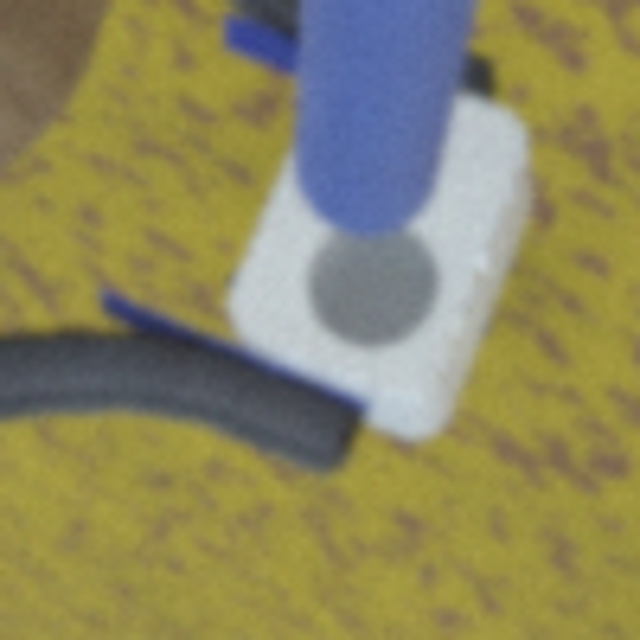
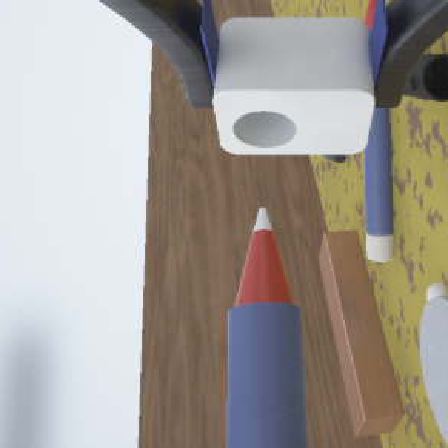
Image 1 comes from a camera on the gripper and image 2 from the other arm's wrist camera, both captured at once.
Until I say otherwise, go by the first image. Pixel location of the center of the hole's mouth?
[372, 282]
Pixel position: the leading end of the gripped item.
[358, 228]
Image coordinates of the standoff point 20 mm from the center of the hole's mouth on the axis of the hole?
[359, 233]
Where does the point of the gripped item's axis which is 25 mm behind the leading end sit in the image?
[368, 154]
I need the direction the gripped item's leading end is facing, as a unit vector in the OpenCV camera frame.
[-0.06, 0.45, 0.89]
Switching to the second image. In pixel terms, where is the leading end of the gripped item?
[262, 209]
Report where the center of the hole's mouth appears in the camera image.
[264, 130]
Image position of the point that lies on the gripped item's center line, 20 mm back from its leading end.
[264, 302]
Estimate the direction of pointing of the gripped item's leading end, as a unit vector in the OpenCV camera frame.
[-0.05, -0.87, 0.49]
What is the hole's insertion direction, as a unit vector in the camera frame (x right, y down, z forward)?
[0.00, -0.81, 0.58]
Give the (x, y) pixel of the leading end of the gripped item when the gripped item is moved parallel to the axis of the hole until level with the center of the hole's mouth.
[265, 130]
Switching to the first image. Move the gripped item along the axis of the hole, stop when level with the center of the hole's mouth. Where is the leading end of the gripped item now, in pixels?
[372, 281]
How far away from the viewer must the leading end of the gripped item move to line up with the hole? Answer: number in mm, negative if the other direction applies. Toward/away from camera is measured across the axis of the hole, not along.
-0.2
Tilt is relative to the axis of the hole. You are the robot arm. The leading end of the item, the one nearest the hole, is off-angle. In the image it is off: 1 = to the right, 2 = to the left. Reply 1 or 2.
2
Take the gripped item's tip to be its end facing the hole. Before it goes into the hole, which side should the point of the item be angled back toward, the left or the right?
It should be angled back toward the right.
